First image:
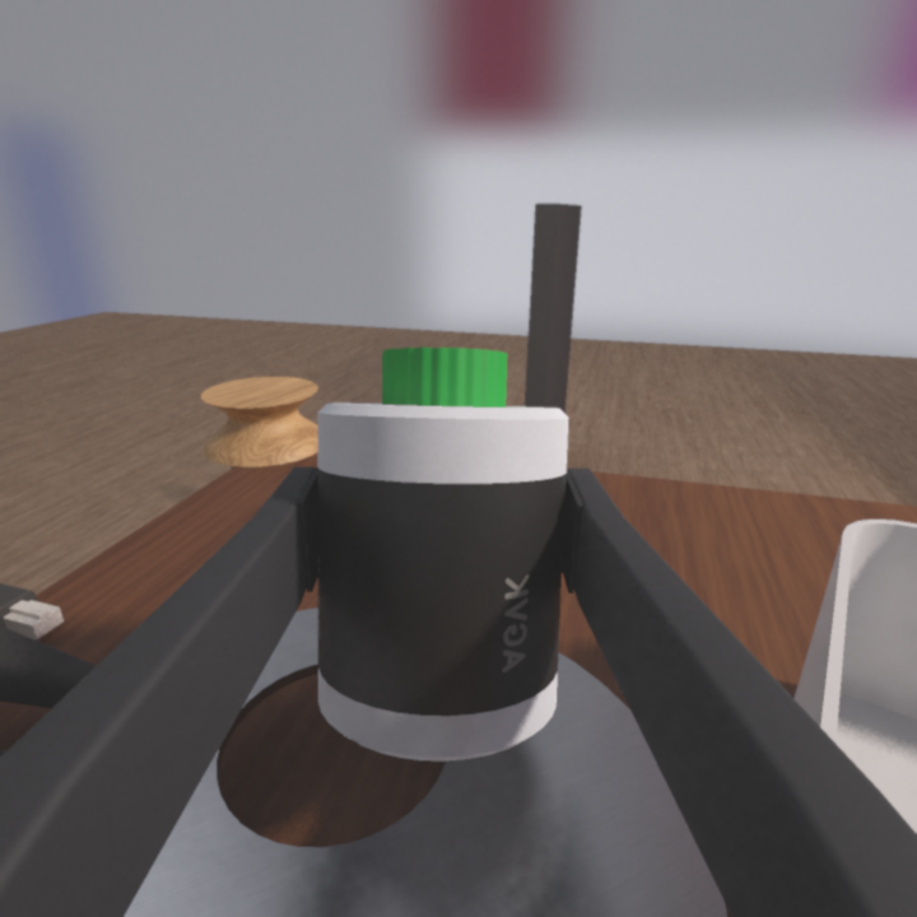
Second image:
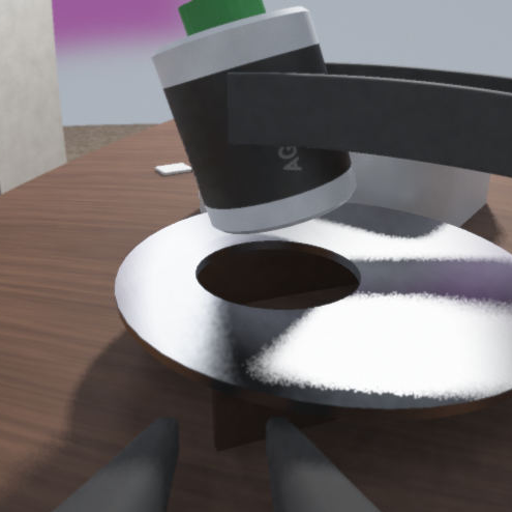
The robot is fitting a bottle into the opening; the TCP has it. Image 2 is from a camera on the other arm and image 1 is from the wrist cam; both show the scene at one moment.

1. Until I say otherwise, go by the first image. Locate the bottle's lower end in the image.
(437, 696)
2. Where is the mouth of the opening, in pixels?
(336, 737)
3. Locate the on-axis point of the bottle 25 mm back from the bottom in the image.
(439, 596)
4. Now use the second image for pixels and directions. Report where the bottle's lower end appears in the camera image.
(284, 205)
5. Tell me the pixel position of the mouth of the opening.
(278, 270)
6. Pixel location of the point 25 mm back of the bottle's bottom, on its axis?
(265, 143)
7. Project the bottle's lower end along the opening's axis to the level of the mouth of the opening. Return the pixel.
(283, 243)
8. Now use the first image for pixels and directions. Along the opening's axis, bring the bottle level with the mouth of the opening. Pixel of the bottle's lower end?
(438, 744)
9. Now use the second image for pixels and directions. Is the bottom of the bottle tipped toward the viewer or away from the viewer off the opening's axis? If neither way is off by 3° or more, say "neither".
neither
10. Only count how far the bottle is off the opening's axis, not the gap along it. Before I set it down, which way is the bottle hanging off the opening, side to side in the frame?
Right
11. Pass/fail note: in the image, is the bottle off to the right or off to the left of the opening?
Off to the right
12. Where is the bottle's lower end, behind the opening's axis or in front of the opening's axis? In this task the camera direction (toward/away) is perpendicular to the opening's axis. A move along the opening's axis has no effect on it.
behind
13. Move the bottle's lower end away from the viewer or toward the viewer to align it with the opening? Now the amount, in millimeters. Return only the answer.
toward, 26.0 mm
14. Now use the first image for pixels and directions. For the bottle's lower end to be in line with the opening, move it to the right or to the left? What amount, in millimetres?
left, 25.4 mm
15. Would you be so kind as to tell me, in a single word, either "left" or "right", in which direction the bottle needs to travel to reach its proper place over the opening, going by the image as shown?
left
